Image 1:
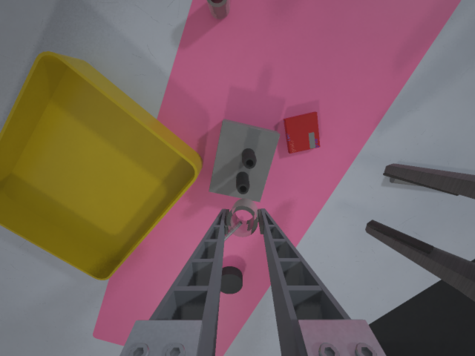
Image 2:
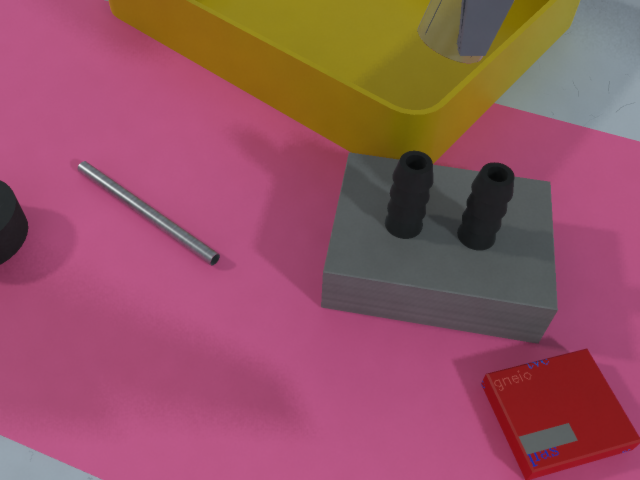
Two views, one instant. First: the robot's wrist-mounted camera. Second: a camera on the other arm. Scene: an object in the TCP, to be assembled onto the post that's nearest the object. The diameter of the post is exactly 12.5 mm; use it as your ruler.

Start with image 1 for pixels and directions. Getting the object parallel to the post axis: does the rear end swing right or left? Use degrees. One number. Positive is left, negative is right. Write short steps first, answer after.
Leading end at (244, 211)
20 mm back along its center line: (242, 218)
If it were straight, that would be at (245, 228)
The difference has a component of 2.5 px left
At about 1.73 px/mm, that's 2.5 / 1.73 = 1.4 mm
Its rear end leans asin(1.4 / 20) = 4° that way, so its leading end points right
Final answer: -4
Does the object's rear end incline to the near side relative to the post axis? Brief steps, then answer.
If it were straight, the object would be seen about 30° from end-on
It's seen about 13° from end-on
Its rear end leans 30 - 13 = 17° to the near side, so its leading end points to the far side
Final answer: Yes
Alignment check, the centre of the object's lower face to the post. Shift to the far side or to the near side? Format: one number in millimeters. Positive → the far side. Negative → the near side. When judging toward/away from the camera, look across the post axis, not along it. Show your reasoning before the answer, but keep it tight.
Image 1: leading end at (244, 211), post at (243, 189)
Image 2: leading end at (449, 43), post at (416, 162)
Let g be the gap along the axis, d the offset away from image 1's camera, and s the offset to the right in image 1
s ≈ 0.6 mm
In image 1 it looks 14.7 mm out along the axis: 0.4 g + 0.92 d = 14.7
In image 2 it looks 29.9 mm out along the axis: 0.72 g - 0.23 d - 0.66 s = 29.9
Solving: g = 41.4 mm, d = -2.0 mm
Final answer: 2.0
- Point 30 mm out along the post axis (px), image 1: (243, 205)
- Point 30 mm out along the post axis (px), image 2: (432, 79)
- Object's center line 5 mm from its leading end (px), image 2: (459, 24)
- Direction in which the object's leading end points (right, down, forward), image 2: [-0.31, 0.66, 0.68]
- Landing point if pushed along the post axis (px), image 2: (423, 163)
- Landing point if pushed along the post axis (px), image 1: (243, 186)
